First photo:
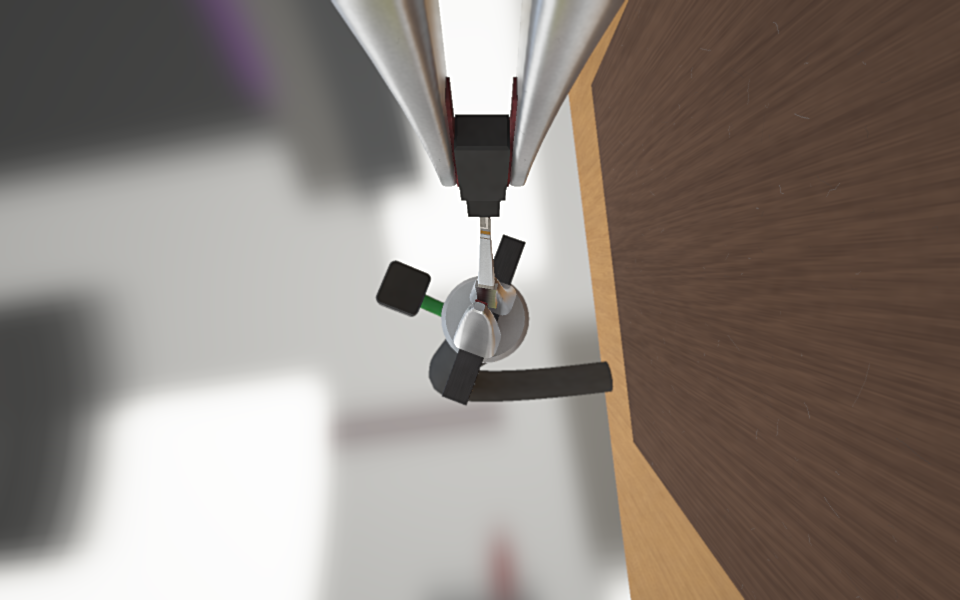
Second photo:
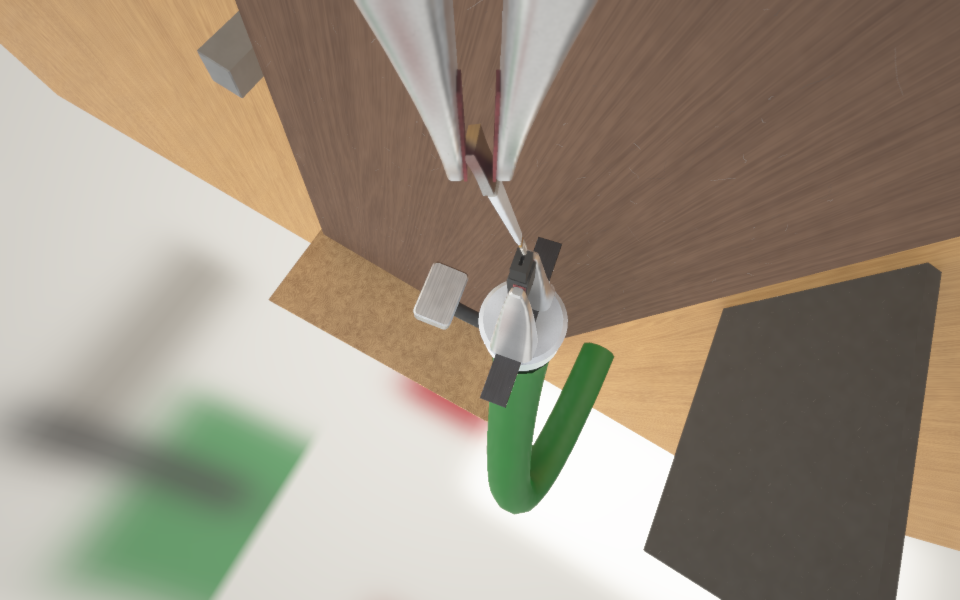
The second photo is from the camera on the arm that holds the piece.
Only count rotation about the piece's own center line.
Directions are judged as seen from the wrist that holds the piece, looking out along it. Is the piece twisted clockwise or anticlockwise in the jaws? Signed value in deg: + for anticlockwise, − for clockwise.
-10
